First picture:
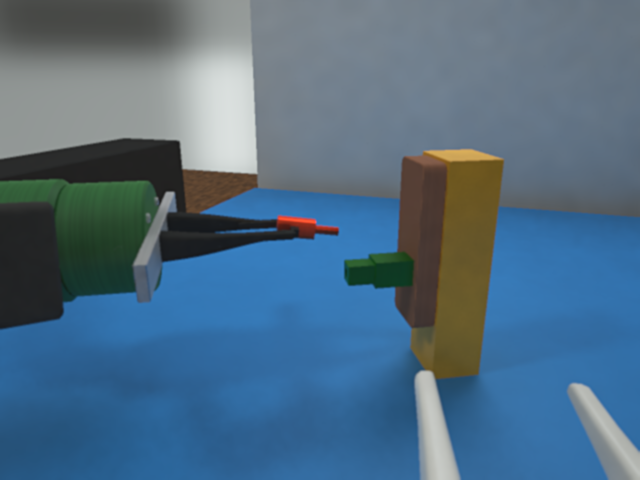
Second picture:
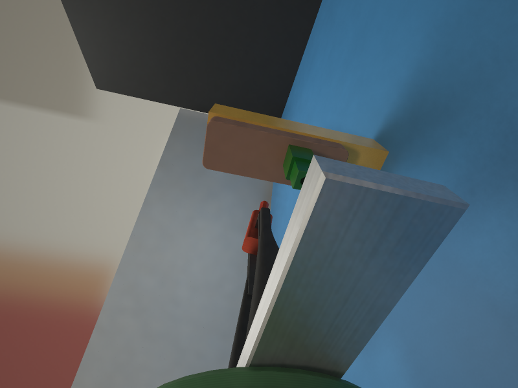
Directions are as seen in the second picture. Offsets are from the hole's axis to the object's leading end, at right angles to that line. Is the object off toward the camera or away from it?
away

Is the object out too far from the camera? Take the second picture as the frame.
Yes

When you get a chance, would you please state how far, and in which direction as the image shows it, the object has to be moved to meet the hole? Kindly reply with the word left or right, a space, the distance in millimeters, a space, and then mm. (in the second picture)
right 25.6 mm

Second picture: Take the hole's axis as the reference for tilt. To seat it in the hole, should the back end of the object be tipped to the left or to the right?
right
